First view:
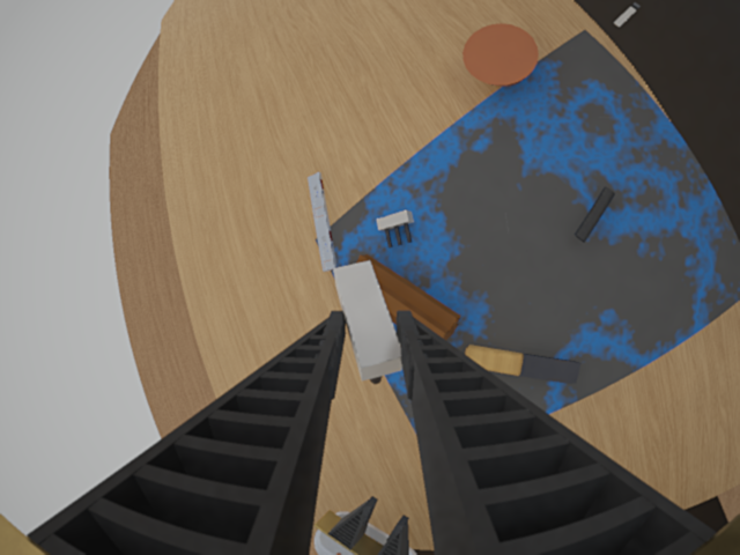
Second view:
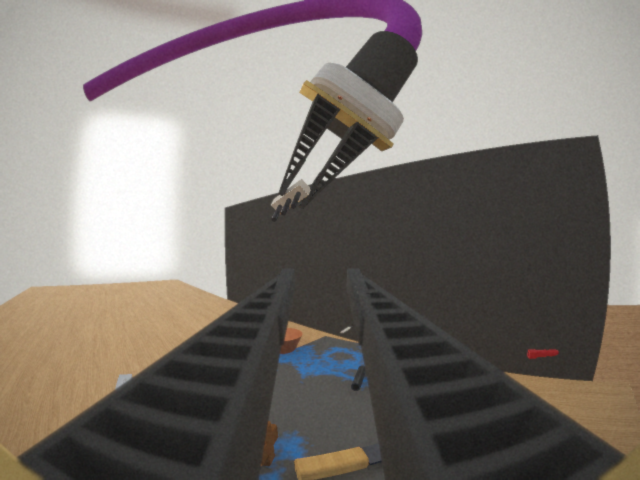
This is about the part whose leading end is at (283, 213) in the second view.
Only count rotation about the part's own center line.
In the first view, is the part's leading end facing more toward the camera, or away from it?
away

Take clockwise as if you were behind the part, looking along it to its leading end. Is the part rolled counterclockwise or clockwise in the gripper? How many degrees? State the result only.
15.5 deg counterclockwise
